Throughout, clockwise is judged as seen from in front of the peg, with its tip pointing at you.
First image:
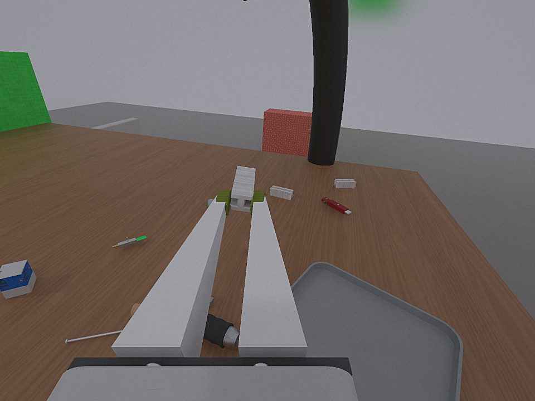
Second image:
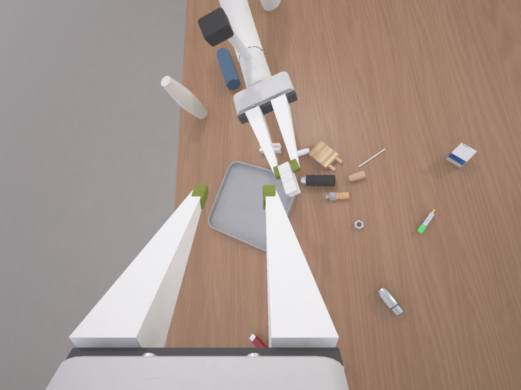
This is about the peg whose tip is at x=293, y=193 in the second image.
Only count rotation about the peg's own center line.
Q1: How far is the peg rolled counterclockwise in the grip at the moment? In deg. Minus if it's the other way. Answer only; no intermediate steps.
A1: 9.7
